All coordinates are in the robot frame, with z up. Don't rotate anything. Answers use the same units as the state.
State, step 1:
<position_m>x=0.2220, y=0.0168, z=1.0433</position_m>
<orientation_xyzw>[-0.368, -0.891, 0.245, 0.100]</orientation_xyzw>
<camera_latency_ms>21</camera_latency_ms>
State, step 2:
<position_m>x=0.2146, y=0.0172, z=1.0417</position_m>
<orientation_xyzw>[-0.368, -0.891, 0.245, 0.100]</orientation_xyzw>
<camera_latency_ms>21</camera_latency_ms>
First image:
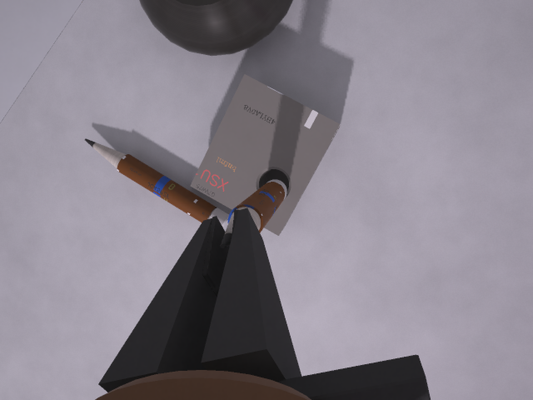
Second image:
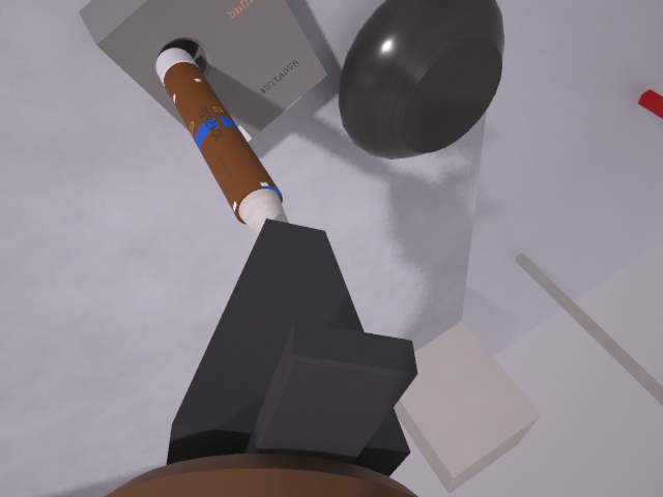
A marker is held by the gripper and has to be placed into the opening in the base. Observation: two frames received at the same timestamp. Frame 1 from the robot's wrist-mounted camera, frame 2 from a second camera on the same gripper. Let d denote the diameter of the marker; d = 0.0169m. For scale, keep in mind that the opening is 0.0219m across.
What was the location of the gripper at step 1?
x=0.2220, y=0.0168, z=1.0433
